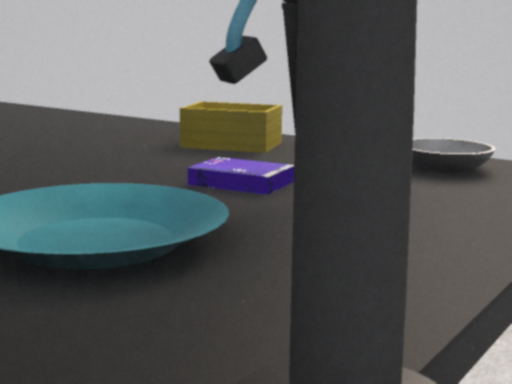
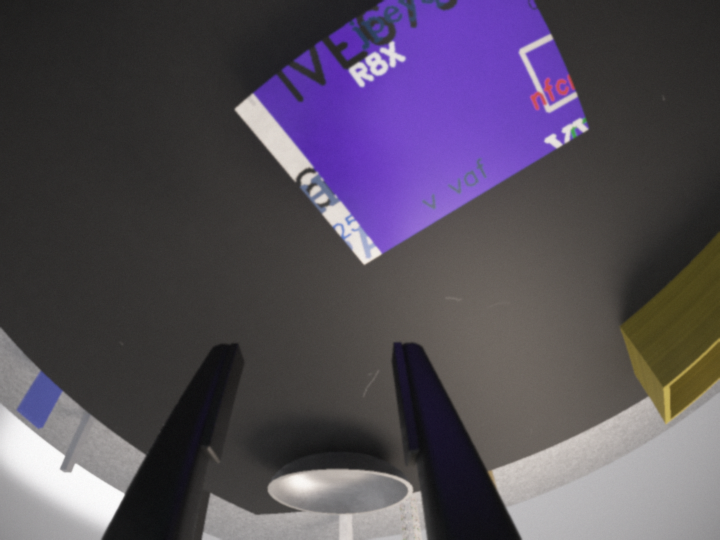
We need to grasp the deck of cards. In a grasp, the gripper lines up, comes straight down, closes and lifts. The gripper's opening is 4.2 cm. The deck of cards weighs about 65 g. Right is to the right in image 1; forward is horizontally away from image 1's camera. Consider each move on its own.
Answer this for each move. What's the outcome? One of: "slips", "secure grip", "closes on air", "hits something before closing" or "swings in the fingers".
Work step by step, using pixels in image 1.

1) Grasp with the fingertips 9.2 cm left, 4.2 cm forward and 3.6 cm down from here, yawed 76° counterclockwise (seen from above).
Open fingertips: (197, 169) and (238, 167)
Their height above the table: 0.5 cm
Way in: clear.
The fingers overlap it by 1.1 cm from their tips.
They meet a corner or a slope.
That's too steep for friction to hold.
Answer: slips

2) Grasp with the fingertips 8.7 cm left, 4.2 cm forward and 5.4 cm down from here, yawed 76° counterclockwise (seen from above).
Open fingertips: (203, 187) and (244, 185)
Their height above the table: -1.3 cm
Way in: a finger hits the table at (245, 173).
Answer: hits something before closing
